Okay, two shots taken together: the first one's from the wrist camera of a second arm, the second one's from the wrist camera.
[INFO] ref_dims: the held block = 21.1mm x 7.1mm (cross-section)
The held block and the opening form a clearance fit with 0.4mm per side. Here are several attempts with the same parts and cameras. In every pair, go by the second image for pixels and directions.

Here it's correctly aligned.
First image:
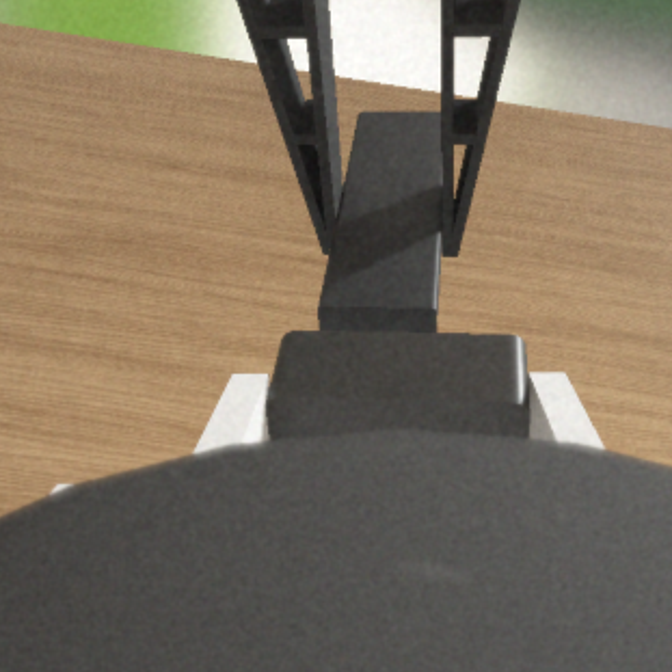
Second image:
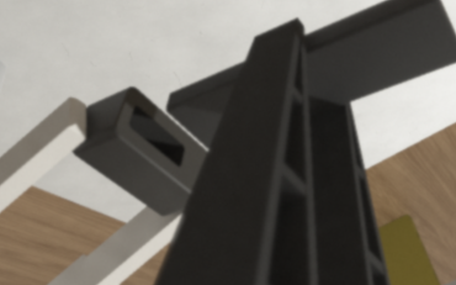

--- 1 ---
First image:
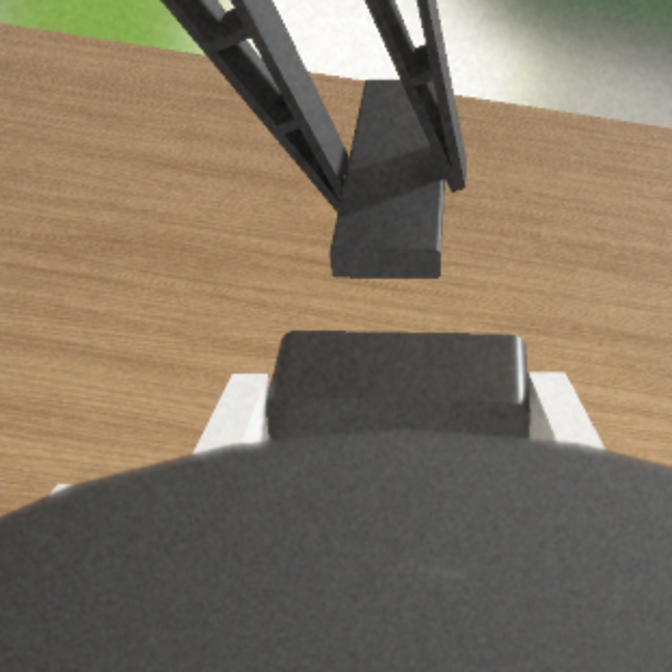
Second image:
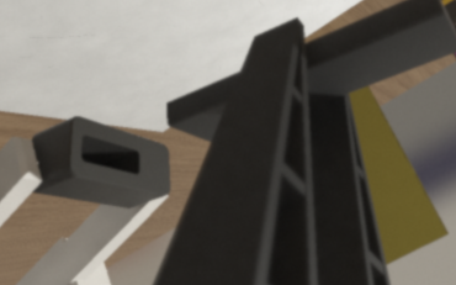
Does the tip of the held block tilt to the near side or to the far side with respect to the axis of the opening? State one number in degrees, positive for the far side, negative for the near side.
0
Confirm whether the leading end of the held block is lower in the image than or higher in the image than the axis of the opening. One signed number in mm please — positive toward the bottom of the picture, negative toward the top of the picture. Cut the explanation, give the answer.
0.1
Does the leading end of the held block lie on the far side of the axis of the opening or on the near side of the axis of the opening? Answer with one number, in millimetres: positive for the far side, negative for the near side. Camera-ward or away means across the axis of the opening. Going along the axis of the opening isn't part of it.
0.0
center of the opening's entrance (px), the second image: (112, 155)
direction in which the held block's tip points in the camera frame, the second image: [-0.88, 0.36, 0.32]

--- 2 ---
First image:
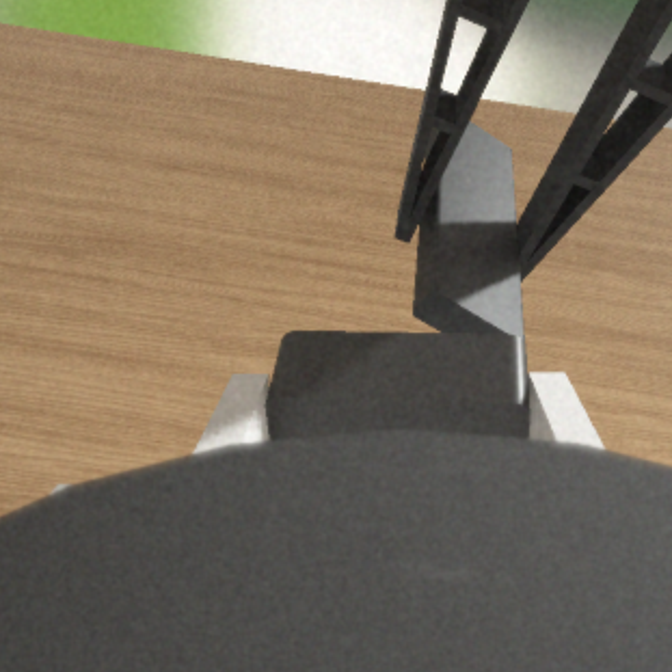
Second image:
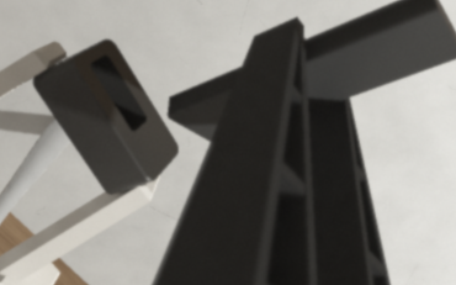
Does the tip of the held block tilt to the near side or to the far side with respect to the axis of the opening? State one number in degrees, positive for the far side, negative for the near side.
-1
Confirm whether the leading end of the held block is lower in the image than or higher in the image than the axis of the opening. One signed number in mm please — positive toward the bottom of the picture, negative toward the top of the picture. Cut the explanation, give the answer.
15.1
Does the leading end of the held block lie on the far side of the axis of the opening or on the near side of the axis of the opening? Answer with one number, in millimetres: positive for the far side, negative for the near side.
6.9
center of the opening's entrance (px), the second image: (120, 93)
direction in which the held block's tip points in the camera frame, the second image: [-0.87, 0.35, 0.36]

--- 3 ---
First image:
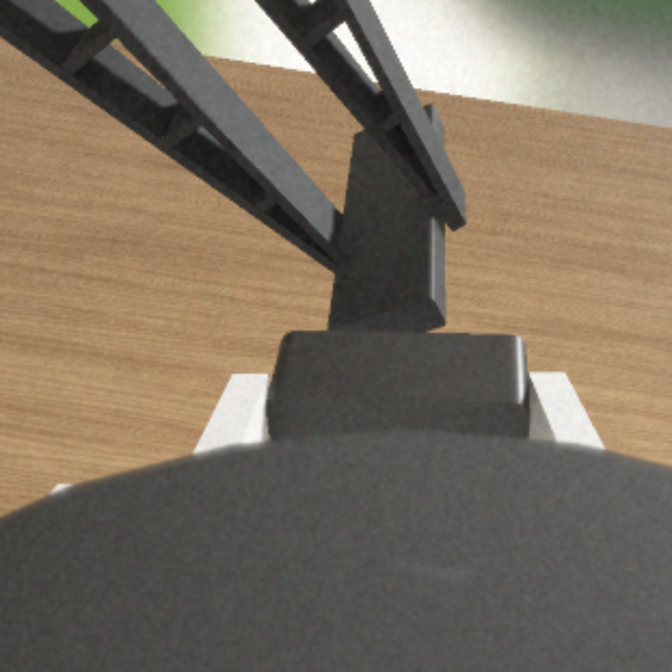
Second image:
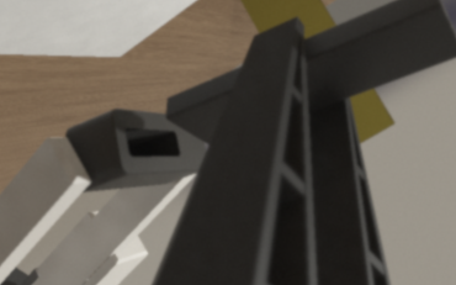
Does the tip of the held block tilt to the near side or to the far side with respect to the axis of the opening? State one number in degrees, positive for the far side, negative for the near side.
2
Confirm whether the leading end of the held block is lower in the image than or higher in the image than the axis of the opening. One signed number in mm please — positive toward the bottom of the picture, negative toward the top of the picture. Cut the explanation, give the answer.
-1.3
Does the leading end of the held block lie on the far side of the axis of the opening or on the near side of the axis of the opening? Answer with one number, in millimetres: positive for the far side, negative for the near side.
1.8
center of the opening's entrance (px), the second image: (154, 143)
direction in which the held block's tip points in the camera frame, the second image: [-0.88, 0.36, 0.32]

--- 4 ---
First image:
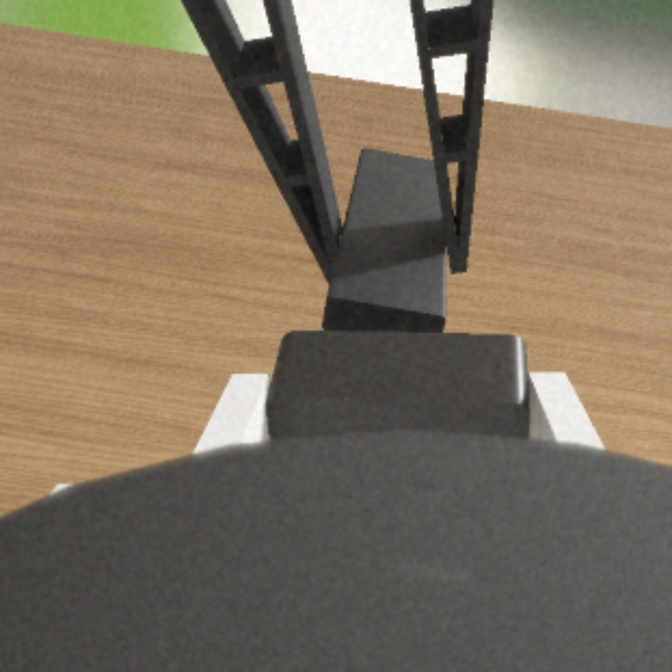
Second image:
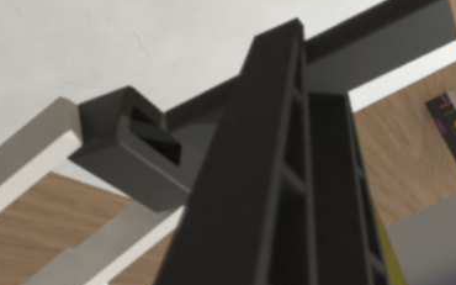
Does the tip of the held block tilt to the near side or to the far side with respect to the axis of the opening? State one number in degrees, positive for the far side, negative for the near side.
-5
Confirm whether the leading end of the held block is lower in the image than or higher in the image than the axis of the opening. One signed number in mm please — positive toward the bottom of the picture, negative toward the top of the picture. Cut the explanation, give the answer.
2.1
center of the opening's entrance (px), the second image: (157, 137)
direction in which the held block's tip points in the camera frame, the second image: [-0.88, 0.44, 0.17]
